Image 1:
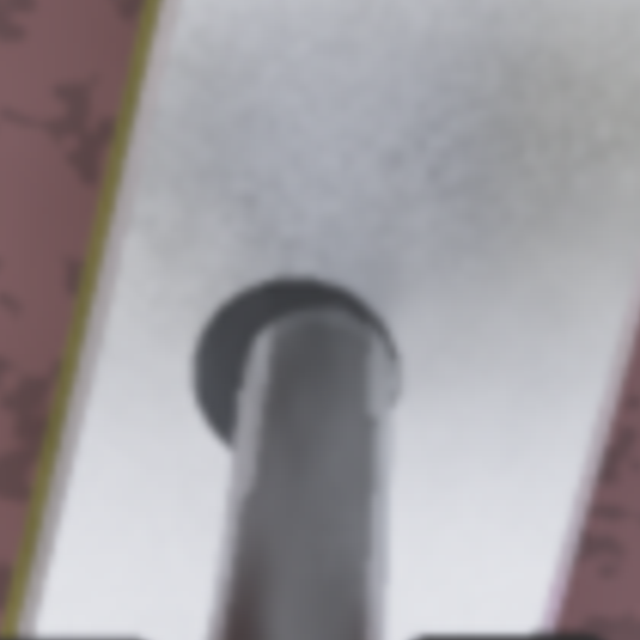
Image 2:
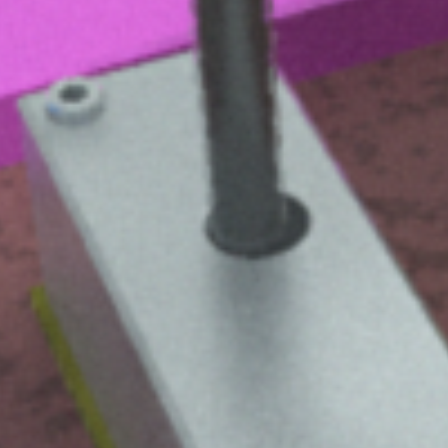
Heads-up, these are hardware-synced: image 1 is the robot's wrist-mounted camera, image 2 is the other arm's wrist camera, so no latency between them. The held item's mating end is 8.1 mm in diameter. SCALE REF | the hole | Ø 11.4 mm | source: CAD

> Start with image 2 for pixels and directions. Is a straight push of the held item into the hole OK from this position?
Yes. It's lined up and straight, so slide it straight in.
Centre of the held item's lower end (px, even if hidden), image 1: x=320, y=372
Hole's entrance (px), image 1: x=295, y=375
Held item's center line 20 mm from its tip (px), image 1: x=307, y=515
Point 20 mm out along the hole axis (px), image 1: x=279, y=519
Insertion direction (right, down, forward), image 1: [-0.01, -0.28, 0.96]
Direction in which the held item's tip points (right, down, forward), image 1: [-0.01, -0.28, 0.96]
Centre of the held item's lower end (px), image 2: x=248, y=228
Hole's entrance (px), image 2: x=257, y=223
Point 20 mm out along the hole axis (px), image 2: x=246, y=67
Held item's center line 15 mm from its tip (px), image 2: x=239, y=113
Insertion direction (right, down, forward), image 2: [0.10, 0.69, 0.72]
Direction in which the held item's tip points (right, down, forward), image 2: [0.10, 0.69, 0.72]
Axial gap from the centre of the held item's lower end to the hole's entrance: 0.2 mm
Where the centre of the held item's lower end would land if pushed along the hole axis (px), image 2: x=248, y=229
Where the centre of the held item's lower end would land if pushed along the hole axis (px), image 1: x=320, y=371
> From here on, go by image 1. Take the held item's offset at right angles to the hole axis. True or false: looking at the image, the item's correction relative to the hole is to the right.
False
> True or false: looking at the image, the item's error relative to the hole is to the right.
True
